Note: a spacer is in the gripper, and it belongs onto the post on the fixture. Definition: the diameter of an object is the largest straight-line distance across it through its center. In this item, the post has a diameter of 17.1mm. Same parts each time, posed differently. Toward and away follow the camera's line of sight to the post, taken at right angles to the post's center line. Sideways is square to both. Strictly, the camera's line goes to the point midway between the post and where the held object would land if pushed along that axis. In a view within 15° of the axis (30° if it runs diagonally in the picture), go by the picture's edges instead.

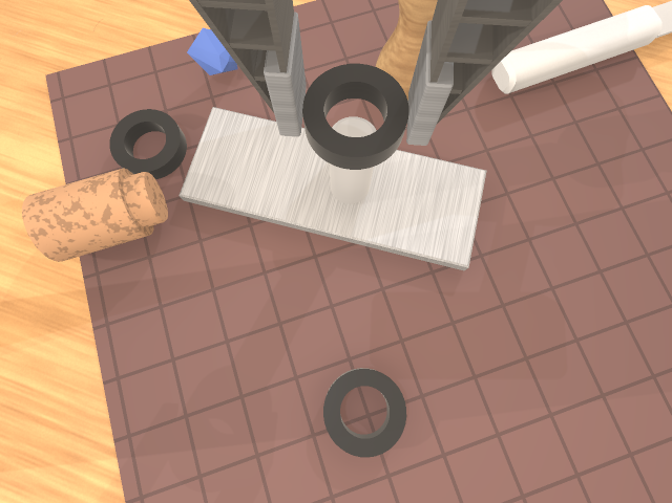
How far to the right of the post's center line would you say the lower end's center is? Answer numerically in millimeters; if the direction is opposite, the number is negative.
0.0

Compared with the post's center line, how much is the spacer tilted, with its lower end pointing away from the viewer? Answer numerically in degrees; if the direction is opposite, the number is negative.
0

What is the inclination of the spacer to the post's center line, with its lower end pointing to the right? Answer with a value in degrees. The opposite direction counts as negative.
0

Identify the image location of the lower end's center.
[354, 124]

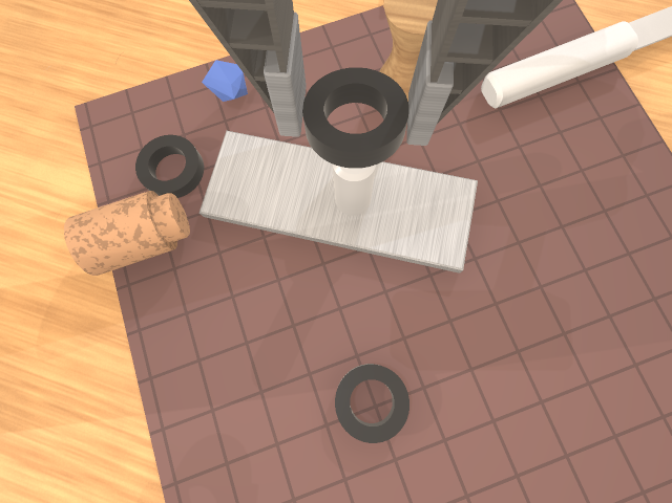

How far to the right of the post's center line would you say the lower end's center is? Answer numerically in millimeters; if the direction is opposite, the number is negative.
0.0

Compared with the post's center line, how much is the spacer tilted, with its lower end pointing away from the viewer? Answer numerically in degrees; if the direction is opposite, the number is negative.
-8

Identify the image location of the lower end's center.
[355, 126]

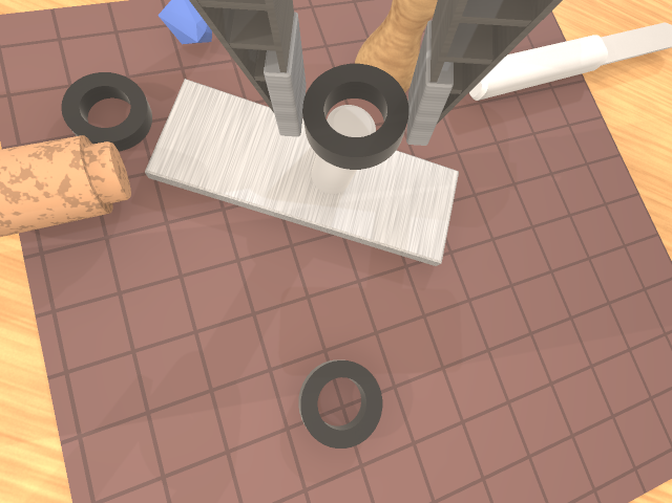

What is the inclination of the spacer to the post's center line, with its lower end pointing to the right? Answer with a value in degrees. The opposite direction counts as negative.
+10

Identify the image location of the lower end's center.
[354, 124]

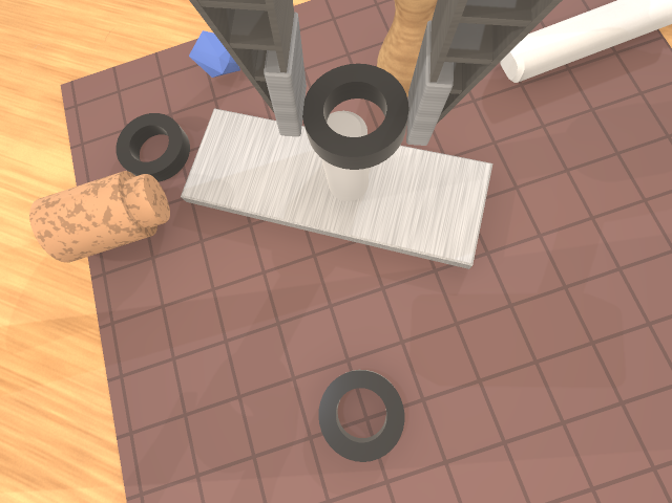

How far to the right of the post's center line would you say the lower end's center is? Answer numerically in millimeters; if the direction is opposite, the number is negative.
+4.9

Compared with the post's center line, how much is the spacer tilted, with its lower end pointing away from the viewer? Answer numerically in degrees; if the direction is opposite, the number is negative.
0

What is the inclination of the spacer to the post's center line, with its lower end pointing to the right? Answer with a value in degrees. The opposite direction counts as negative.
0

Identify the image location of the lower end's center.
[356, 124]

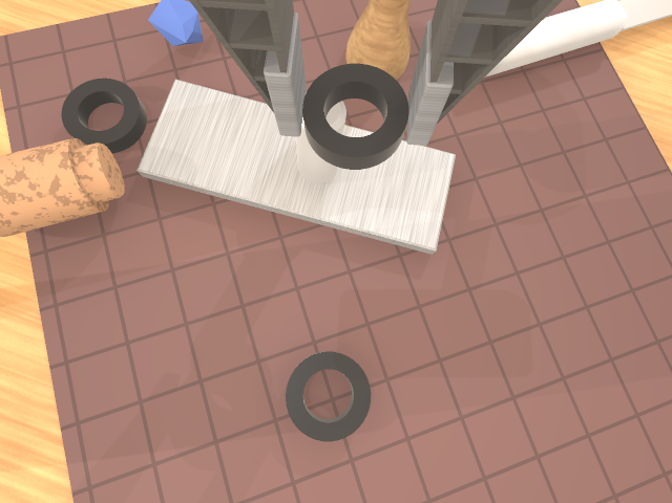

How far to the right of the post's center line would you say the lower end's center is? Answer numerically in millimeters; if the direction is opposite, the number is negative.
+11.4

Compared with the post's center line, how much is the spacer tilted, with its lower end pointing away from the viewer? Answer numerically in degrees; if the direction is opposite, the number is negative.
0

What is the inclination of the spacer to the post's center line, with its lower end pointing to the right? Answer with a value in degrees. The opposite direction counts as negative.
+4

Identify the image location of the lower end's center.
[354, 124]

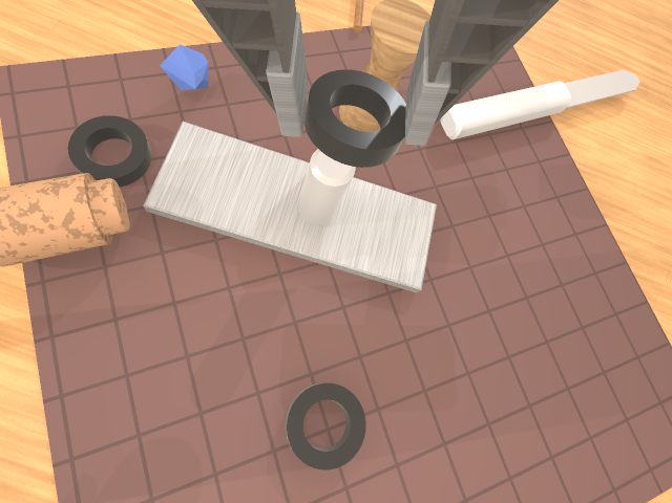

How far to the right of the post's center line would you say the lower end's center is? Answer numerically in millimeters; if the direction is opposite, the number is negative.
+1.8

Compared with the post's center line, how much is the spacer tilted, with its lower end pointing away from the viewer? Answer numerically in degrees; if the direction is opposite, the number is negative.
-9

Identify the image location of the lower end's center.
[353, 127]

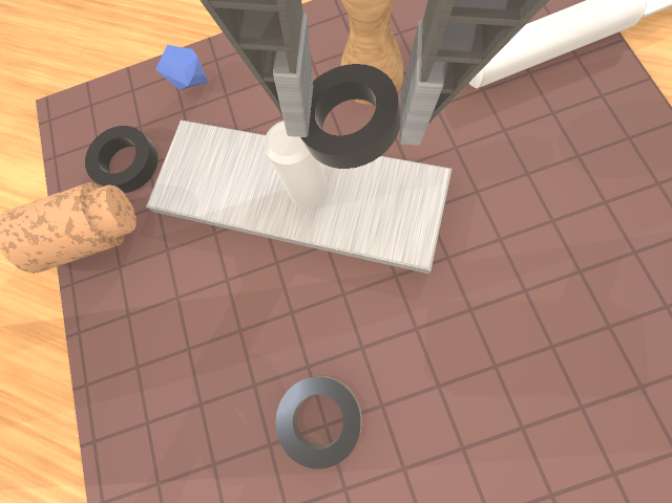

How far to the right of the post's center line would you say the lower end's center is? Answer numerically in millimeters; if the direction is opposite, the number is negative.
+21.2

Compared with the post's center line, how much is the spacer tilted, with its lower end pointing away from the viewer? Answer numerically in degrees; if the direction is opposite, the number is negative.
-4

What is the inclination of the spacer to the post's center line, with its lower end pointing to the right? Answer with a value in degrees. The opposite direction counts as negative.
+8

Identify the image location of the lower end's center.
[351, 124]

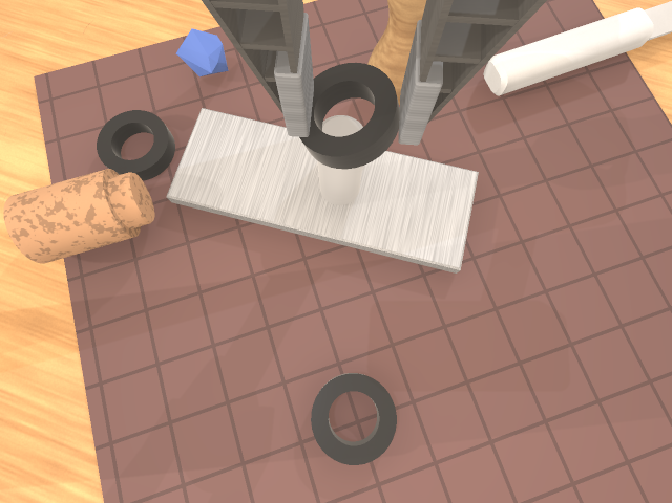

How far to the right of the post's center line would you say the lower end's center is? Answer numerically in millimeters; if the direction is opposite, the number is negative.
+2.9

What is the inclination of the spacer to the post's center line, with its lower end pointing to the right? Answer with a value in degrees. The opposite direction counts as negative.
+16

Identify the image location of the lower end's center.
[350, 123]
